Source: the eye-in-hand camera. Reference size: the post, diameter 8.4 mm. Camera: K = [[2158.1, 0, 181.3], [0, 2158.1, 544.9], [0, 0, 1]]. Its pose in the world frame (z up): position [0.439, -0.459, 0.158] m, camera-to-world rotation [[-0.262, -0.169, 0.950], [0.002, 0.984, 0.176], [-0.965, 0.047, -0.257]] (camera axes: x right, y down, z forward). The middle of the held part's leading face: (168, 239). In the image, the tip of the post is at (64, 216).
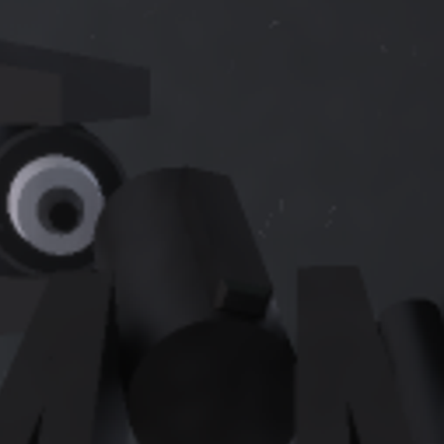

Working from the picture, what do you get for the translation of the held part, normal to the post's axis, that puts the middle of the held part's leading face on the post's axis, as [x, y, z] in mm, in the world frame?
[1.2, -1.8, 8.6]
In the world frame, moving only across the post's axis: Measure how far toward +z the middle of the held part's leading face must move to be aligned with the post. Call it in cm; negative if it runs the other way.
0.9
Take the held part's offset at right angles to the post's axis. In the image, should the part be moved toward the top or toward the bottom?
Top
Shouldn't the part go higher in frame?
Yes
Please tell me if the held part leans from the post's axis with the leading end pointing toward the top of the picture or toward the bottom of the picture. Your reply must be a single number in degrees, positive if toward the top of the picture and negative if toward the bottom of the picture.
15.2
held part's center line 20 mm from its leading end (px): (197, 335)
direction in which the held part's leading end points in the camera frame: [-0.11, -0.49, 0.87]
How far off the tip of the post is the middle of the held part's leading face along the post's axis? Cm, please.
Can't tell exactly from nearly end-on: roughly 0 to 1.2 cm. A side view would settle it.
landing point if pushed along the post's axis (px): (166, 236)
